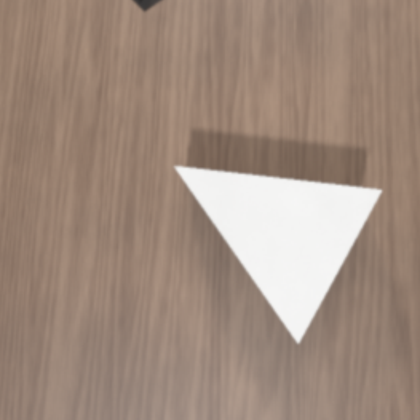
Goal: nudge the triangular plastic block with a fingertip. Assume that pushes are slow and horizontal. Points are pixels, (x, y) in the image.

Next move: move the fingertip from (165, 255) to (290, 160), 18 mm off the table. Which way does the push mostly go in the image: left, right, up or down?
right

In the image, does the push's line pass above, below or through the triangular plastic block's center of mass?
Above it

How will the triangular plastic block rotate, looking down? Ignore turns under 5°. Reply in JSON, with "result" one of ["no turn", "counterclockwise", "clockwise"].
{"result": "clockwise"}
